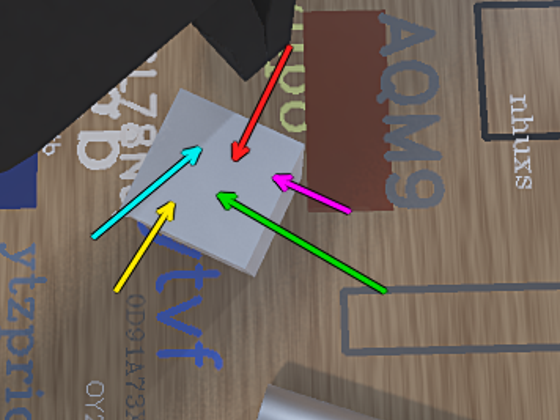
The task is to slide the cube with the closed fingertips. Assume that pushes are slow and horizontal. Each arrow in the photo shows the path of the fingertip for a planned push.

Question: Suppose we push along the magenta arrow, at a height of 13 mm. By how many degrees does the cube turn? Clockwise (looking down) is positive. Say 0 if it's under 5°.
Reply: -17
